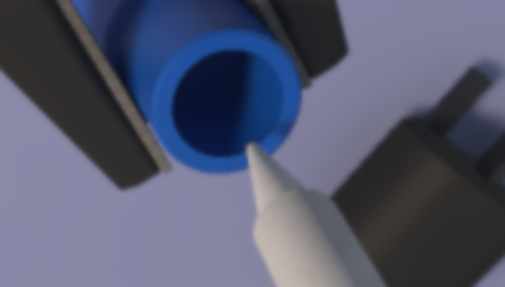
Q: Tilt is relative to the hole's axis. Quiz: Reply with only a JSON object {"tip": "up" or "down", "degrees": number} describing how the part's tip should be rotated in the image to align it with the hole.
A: {"tip": "down", "degrees": 5}
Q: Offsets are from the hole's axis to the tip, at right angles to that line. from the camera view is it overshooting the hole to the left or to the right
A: to the right
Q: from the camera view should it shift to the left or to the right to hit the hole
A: to the left
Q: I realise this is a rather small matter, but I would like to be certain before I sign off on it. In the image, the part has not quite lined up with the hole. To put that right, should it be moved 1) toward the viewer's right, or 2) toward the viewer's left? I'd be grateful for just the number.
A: 2
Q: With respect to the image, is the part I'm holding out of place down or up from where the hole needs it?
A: down
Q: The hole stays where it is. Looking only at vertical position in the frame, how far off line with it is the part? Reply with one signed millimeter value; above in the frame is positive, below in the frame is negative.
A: -3.3 mm
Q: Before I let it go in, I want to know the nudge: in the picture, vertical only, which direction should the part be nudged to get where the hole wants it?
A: Up
